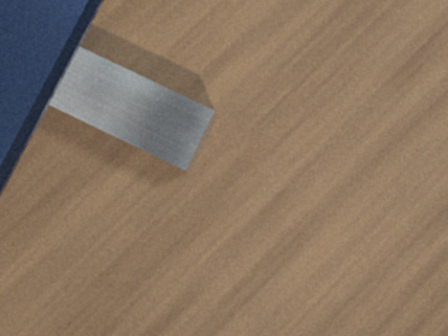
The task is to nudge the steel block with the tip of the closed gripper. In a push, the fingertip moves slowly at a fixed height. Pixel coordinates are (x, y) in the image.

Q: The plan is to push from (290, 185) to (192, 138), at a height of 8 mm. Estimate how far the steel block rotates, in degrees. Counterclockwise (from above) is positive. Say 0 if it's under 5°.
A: 0
